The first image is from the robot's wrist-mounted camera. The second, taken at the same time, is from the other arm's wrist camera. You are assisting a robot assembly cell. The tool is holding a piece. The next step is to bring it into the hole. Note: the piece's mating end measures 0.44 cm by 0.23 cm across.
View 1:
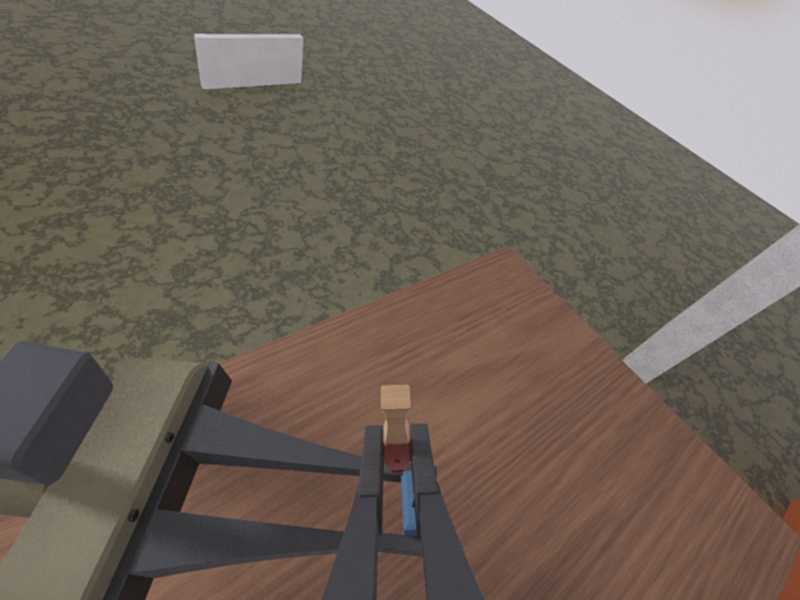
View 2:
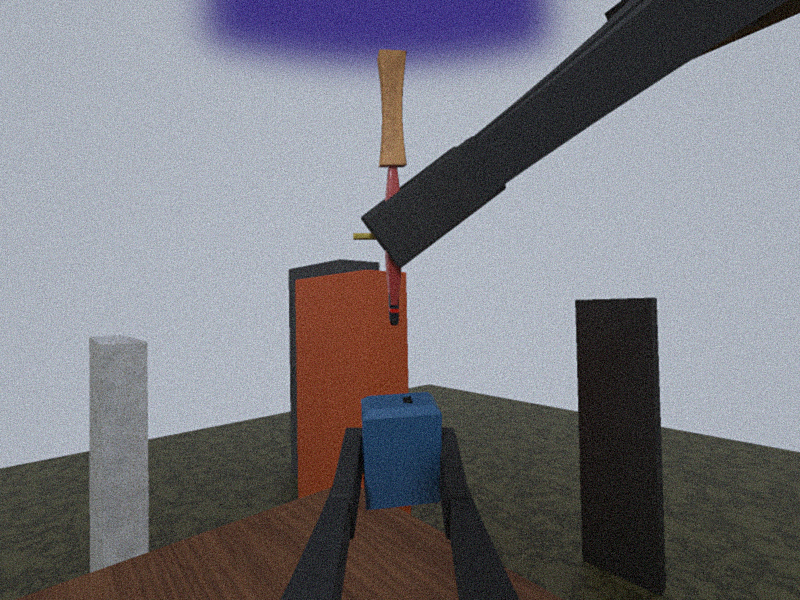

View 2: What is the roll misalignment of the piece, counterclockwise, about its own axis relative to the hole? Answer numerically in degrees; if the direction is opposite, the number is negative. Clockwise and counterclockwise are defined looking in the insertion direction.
-1
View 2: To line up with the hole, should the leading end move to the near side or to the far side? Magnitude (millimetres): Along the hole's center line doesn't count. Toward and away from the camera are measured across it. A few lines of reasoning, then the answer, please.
View 2: leading end at [393, 324], hole at [407, 400]
View 1: leading end at [397, 473], hole at [417, 503]
Let g be the gap along the axis, d the offset away from view 2's camera, and s the offset to the right in view 2
s ≈ -3.8 mm
In view 2 it looks 19.7 mm out along the axis: 0.89 g + 0.45 d + 0.01 s = 19.7
In view 1 it looks -8.8 mm across the axis (right is positive): 1.0 d + 0.07 s = -8.8
Solving: g = 26.5 mm, d = -8.5 mm
=> 8.5 mm to the far side
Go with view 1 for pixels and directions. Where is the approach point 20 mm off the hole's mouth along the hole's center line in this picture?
[419, 490]
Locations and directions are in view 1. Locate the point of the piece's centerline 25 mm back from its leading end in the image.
[396, 450]
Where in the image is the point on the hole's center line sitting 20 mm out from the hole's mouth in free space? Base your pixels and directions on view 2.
[407, 337]
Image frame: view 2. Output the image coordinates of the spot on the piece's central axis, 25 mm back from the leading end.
[392, 229]
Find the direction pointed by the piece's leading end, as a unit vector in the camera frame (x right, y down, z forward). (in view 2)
[0.00, 0.98, 0.22]
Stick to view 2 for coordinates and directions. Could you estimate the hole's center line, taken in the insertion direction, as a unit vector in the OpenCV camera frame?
[0.00, 0.98, 0.22]
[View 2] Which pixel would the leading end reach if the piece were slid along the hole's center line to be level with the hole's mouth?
[394, 414]
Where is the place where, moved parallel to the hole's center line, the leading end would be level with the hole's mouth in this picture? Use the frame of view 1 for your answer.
[398, 491]
